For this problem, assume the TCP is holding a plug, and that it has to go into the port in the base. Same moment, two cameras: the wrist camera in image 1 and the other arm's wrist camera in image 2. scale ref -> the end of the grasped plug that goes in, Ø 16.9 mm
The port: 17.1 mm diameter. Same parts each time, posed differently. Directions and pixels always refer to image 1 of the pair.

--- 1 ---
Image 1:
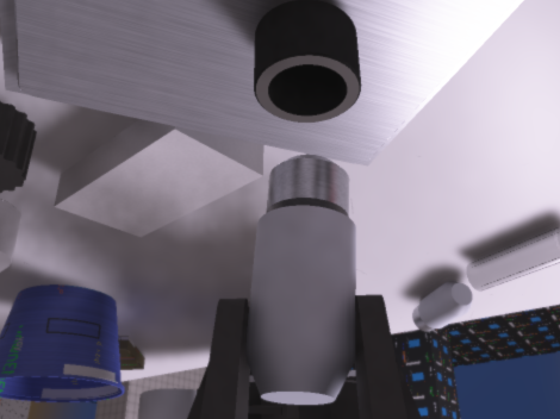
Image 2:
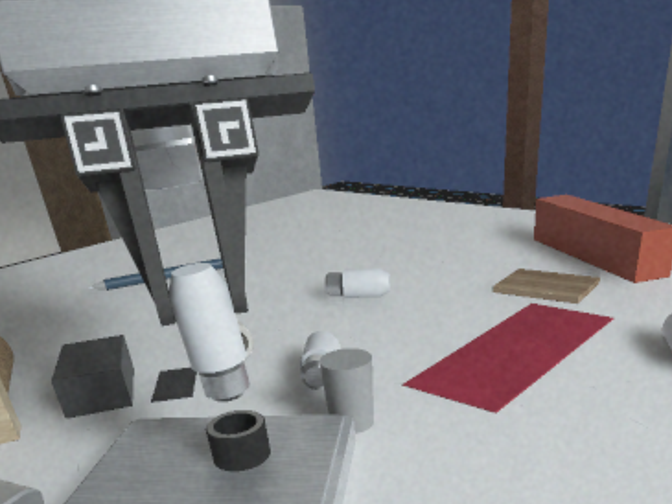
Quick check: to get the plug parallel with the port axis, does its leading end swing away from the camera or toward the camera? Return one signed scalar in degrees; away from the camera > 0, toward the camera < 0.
0
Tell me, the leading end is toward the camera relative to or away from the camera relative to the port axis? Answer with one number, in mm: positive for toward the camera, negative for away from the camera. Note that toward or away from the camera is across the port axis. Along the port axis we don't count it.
-6.3
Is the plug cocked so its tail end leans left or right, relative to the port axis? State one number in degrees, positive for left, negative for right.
4
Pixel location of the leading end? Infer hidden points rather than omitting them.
(309, 169)
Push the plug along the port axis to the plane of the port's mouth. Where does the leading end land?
(307, 109)

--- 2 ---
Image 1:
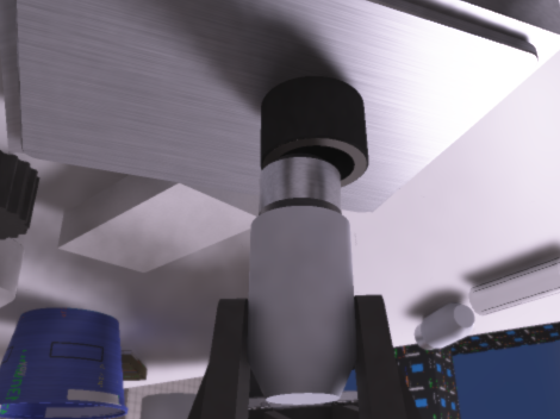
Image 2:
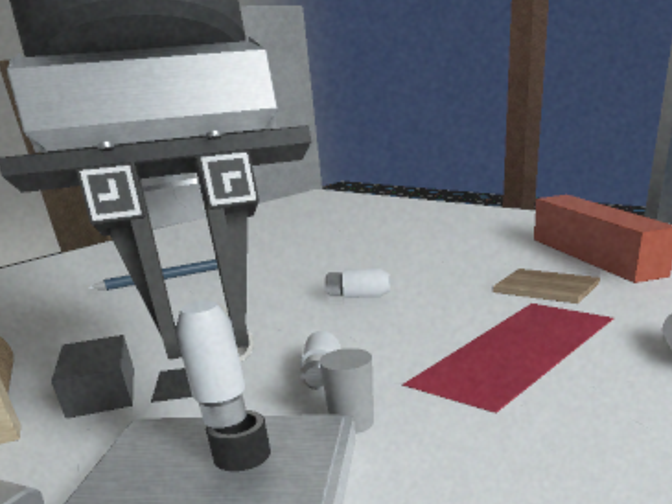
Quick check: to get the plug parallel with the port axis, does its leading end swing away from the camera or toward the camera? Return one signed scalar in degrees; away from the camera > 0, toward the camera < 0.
0
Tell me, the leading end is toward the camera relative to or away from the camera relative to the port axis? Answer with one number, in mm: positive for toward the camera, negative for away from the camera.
1.0
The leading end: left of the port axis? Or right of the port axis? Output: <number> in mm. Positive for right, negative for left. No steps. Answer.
-3.2
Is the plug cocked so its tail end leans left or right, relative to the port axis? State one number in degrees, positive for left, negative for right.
1
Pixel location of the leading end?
(299, 168)
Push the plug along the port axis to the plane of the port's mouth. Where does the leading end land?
(299, 165)

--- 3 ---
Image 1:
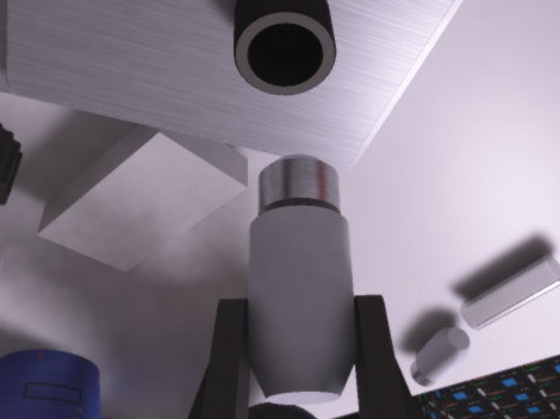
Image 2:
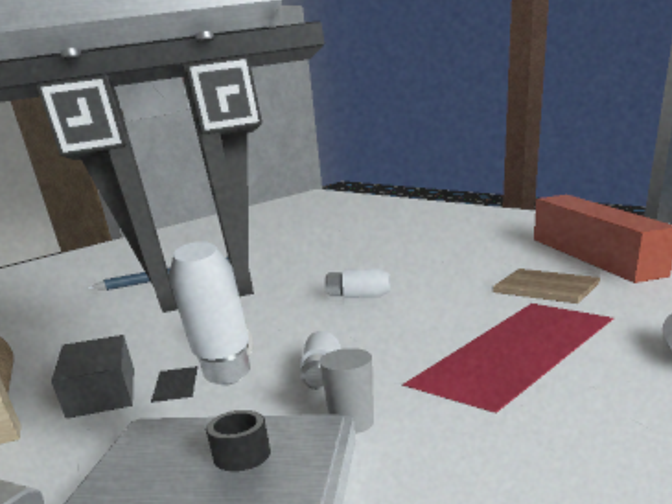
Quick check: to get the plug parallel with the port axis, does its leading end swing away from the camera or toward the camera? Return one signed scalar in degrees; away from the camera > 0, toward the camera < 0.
11
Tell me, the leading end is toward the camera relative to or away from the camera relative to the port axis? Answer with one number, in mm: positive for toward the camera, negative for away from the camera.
-10.5
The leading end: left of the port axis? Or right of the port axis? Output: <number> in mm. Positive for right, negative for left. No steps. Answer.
0.7
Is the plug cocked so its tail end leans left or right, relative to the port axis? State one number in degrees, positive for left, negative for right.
3
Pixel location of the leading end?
(298, 169)
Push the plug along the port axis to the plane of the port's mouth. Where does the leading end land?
(291, 92)

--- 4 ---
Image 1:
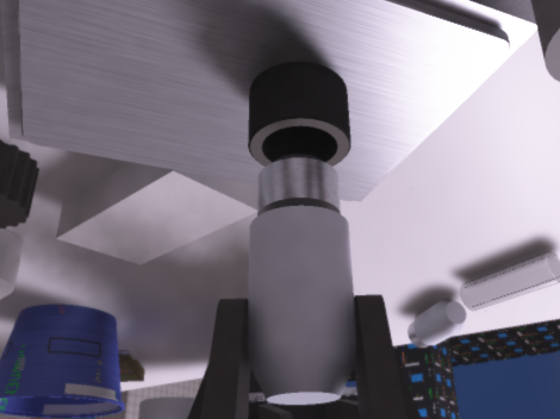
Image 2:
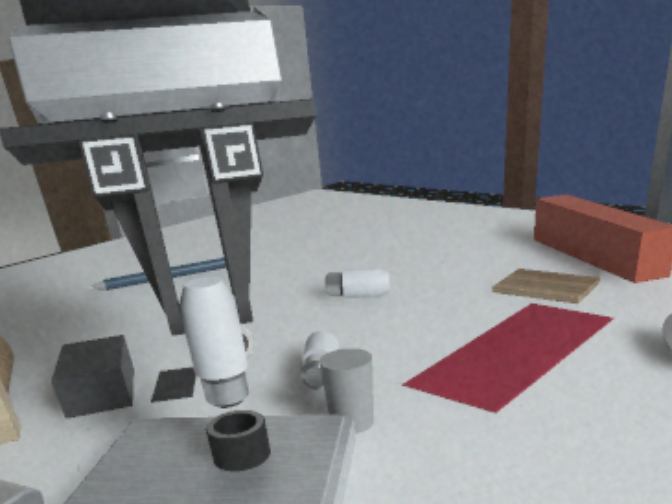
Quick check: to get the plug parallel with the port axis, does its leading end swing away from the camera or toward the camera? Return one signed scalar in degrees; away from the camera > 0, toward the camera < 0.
0
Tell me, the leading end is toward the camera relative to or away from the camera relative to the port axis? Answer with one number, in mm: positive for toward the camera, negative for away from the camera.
4.3
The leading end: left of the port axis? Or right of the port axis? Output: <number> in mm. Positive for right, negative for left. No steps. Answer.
-0.5
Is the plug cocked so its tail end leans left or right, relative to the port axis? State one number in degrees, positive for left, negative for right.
0
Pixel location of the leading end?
(298, 169)
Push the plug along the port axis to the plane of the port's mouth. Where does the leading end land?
(297, 137)

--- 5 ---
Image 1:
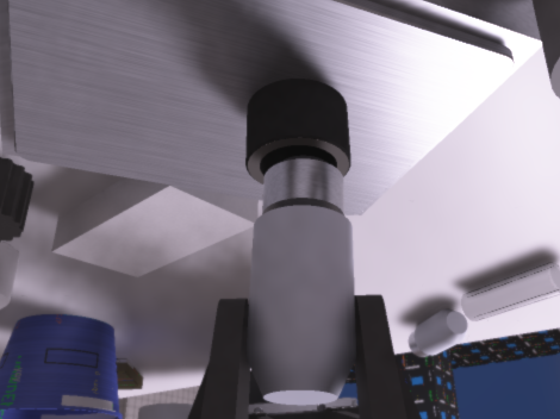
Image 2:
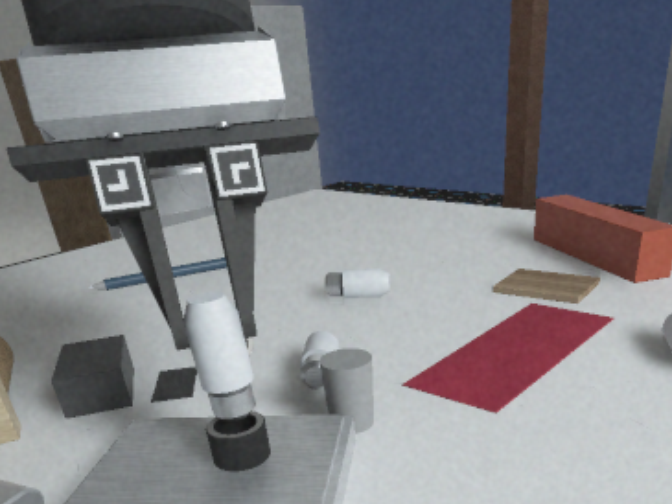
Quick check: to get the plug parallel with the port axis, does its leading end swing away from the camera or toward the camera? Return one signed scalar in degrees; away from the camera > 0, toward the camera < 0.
-1
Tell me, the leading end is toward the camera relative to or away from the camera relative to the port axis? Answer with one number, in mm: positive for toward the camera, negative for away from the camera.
2.7
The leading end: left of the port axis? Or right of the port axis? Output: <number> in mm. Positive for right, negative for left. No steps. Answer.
1.1
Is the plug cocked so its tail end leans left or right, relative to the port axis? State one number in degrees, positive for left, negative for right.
2
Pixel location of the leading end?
(304, 171)
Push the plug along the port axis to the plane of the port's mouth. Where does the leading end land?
(303, 160)
